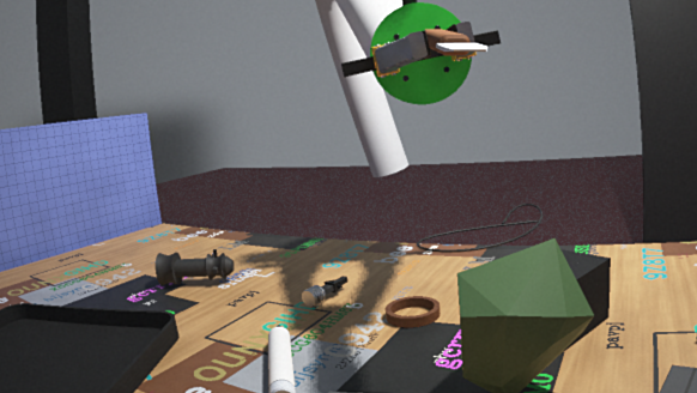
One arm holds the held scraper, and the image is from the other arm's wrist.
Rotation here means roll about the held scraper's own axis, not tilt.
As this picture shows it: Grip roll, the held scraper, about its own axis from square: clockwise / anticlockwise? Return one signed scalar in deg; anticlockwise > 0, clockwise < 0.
-11.2
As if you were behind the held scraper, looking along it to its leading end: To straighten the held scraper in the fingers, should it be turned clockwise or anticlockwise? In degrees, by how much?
11.2 degrees clockwise
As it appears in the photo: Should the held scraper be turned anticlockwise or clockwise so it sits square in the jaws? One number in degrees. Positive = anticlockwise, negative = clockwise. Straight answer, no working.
+11.2
